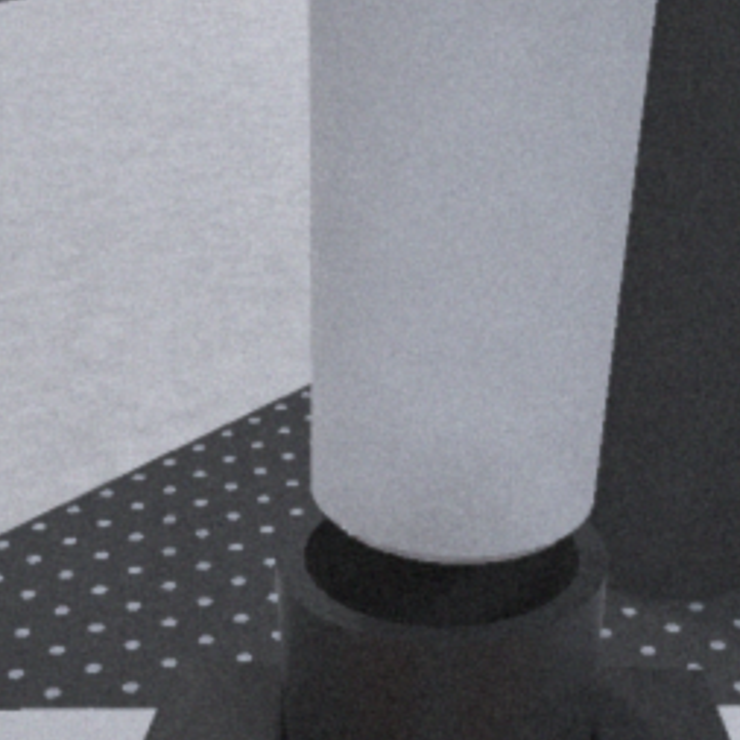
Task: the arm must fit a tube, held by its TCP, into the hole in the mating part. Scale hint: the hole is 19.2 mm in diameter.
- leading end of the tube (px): (451, 499)
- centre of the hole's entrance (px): (441, 551)
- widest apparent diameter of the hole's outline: 276 px
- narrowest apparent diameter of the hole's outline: 139 px
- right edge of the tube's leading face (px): (577, 505)
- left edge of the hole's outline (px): (304, 549)
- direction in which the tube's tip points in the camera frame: [-0.05, 0.81, 0.58]
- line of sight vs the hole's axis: 60°
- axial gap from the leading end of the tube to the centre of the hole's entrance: 5.3 mm
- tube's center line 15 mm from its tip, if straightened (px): (456, 275)
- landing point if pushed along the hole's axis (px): (450, 569)
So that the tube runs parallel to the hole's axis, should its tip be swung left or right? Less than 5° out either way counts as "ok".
ok
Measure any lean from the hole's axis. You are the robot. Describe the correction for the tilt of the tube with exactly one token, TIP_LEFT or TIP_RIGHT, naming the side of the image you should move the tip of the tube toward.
TIP_RIGHT
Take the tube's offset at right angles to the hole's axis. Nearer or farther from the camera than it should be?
nearer
